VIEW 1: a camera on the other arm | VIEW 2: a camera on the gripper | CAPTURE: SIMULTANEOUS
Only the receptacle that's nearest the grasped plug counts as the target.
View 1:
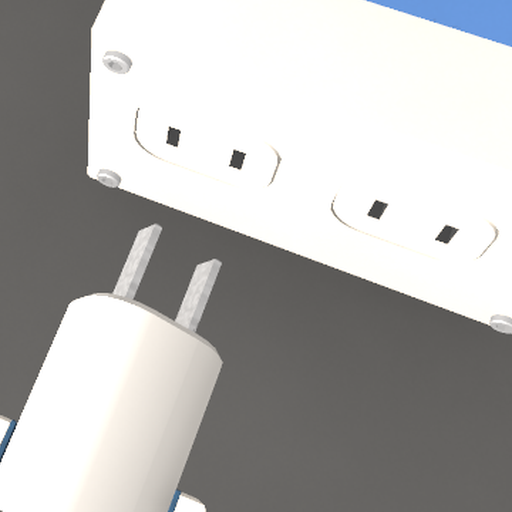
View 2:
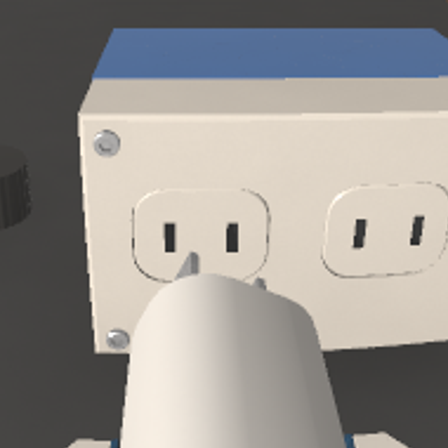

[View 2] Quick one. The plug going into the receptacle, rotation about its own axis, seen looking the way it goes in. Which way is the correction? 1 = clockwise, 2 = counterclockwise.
2

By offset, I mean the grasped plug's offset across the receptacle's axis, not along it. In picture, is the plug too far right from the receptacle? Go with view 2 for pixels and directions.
Yes

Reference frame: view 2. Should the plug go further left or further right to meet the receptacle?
left

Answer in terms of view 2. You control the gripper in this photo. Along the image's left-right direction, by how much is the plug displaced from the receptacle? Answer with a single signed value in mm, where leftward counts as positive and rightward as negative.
-3.1 mm

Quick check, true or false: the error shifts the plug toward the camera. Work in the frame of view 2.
True

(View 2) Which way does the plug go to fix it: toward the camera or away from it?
Away from the camera, 4.7 mm.

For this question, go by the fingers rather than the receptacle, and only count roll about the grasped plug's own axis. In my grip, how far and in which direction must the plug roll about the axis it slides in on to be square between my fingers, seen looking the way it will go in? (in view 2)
25.4° counterclockwise

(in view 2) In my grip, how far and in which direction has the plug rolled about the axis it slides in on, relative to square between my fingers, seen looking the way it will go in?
25.4° clockwise
